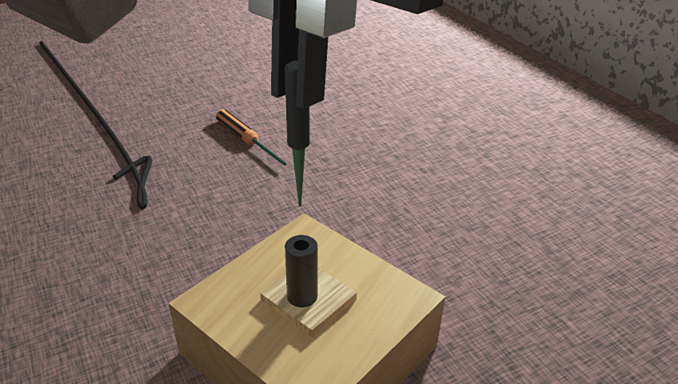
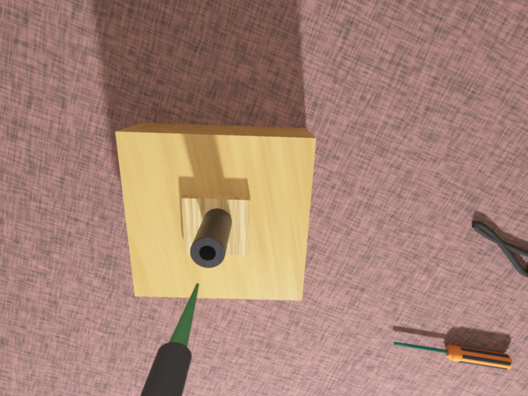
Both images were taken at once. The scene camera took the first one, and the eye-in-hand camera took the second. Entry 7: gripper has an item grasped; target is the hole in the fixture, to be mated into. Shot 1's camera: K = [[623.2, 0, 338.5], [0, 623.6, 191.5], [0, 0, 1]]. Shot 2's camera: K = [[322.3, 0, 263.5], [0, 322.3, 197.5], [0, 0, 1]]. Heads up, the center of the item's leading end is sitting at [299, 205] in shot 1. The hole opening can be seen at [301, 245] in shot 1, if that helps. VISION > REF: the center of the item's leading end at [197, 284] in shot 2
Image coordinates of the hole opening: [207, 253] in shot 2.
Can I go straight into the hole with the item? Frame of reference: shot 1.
Yes. It's lined up and straight, so push it straight in.
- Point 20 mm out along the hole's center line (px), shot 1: [300, 216]
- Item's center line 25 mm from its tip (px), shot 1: [299, 165]
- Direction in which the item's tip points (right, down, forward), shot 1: [-0.02, 0.80, 0.60]
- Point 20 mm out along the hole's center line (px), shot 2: [200, 275]
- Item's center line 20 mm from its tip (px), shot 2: [187, 316]
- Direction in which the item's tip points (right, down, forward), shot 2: [0.00, -0.33, 0.94]
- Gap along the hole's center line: 26.9 mm
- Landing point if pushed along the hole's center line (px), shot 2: [207, 252]
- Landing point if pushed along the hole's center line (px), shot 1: [300, 245]

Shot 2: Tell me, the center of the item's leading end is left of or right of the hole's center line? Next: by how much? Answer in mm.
0.1 mm right
